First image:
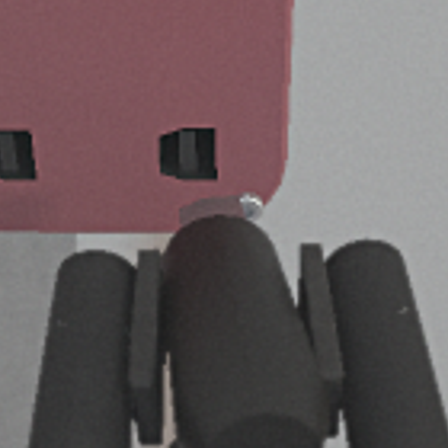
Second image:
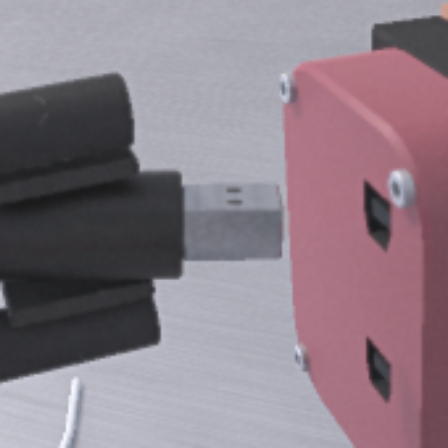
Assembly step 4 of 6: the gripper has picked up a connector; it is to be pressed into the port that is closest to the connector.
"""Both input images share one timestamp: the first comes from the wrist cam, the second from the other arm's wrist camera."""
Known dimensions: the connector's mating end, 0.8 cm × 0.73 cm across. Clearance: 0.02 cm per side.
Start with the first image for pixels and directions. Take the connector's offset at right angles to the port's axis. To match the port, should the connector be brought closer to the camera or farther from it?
Closer
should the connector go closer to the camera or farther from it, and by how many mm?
closer to the camera, 1.2 mm
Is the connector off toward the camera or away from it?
away
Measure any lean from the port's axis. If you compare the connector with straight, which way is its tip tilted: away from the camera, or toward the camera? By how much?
Away from the camera, 16 degrees
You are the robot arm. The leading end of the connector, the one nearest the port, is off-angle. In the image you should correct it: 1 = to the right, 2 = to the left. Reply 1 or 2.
1
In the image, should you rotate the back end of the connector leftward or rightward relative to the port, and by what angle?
Leftward, 4°
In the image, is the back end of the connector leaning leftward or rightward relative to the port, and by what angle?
Rightward, 4°
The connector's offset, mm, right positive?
2.9 mm
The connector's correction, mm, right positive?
-2.9 mm
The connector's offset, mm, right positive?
2.9 mm
